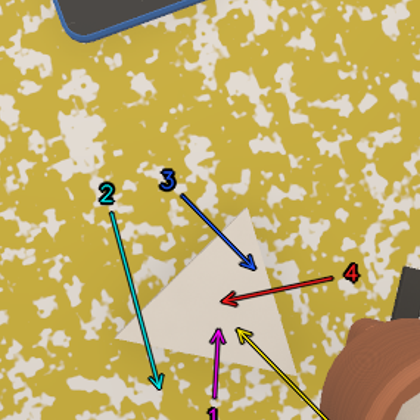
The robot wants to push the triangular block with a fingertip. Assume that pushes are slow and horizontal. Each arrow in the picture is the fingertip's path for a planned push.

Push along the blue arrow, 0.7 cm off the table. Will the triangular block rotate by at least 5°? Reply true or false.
true
